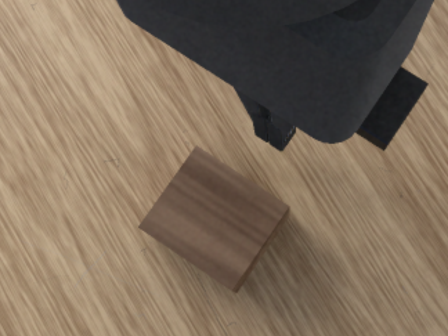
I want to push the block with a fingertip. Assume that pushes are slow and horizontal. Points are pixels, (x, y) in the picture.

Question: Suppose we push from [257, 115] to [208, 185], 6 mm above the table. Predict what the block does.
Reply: It slides, and turns counterclockwise by about 10° (seen from above).
